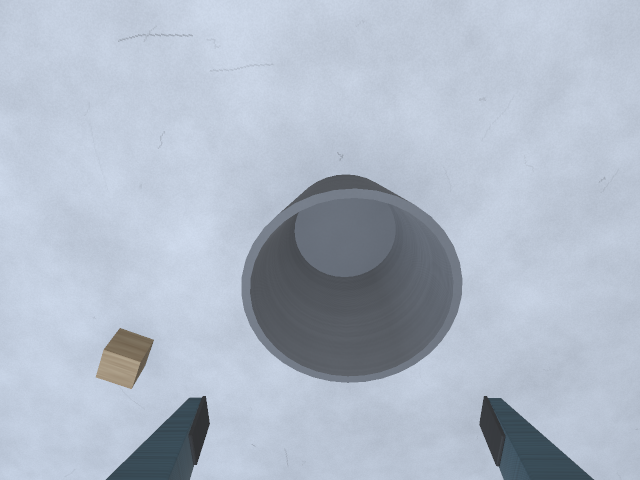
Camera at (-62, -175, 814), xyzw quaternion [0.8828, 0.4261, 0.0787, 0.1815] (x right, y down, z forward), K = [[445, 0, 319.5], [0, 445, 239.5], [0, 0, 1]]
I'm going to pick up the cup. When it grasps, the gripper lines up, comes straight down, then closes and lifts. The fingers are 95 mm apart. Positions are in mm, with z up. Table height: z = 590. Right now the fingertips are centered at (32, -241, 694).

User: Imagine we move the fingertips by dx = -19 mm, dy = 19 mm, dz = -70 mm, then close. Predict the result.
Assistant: It's held firmly, and lifts cleanly.

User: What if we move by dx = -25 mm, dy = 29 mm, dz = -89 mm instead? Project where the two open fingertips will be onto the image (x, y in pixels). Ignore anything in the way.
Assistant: (259, 220) and (450, 219)

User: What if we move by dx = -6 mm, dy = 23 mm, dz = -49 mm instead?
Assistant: (265, 293) and (485, 292)

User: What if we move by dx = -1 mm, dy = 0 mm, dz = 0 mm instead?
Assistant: (205, 407) and (479, 407)

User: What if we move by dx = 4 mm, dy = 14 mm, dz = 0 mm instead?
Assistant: (246, 397) and (524, 397)

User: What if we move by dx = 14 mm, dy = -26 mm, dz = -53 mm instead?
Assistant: (216, 371) and (413, 371)
